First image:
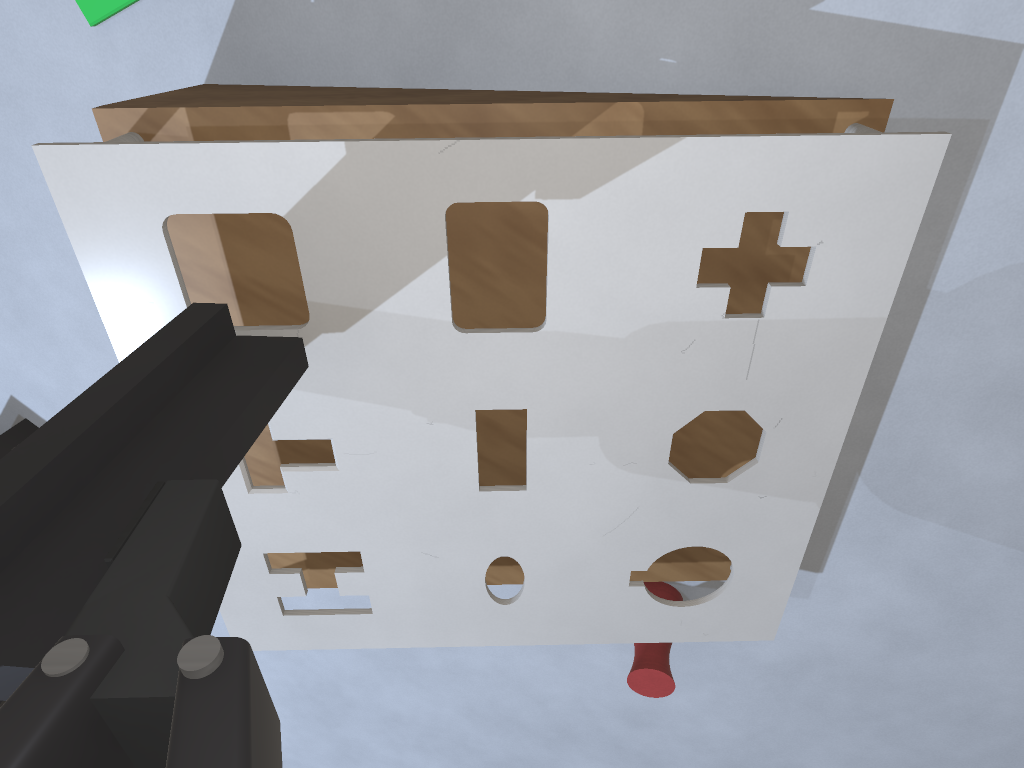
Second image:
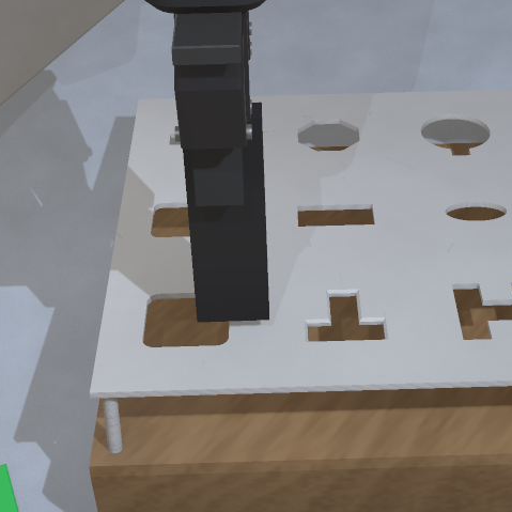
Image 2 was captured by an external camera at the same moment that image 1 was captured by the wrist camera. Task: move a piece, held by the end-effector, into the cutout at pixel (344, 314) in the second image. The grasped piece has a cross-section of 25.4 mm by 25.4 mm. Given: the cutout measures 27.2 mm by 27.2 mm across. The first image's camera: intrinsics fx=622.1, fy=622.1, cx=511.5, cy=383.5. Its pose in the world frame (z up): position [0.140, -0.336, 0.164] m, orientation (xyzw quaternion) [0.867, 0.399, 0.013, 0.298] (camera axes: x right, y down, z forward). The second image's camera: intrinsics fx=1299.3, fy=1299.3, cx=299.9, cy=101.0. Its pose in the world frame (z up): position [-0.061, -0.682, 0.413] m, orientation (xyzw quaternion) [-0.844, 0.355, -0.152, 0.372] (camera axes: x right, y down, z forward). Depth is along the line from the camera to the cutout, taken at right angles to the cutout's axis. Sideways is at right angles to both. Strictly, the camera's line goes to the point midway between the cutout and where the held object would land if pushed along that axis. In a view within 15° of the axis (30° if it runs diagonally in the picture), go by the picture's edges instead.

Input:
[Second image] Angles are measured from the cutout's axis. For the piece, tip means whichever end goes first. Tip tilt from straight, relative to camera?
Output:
6° away from the camera.
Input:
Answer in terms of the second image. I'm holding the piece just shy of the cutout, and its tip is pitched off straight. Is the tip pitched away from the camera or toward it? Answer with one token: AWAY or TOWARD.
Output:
AWAY
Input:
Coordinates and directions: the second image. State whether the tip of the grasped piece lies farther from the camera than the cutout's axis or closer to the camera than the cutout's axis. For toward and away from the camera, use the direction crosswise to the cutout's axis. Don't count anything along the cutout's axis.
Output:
farther
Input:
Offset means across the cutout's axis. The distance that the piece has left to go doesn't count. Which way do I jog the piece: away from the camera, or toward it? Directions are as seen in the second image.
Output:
toward
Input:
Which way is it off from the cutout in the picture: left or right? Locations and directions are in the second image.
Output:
Left
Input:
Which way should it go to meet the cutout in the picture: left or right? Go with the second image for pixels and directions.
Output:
Right
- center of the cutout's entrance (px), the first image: (286, 455)
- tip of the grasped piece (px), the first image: (256, 350)
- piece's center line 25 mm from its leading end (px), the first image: (205, 407)
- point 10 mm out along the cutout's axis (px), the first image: (276, 478)
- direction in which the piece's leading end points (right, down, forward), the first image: [0.09, -0.54, 0.84]
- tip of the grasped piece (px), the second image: (233, 295)
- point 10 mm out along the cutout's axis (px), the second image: (344, 292)
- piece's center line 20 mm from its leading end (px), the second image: (231, 254)
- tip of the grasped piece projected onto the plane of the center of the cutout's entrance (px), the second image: (234, 312)
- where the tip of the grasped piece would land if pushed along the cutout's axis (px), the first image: (266, 336)
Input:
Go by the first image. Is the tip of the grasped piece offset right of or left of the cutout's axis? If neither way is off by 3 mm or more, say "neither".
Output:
left
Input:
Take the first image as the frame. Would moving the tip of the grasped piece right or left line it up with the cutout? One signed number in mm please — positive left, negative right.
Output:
-20
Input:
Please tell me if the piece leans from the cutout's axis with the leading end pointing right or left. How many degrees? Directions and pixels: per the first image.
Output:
5° right
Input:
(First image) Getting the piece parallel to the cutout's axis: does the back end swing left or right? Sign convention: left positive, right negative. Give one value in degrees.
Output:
-5
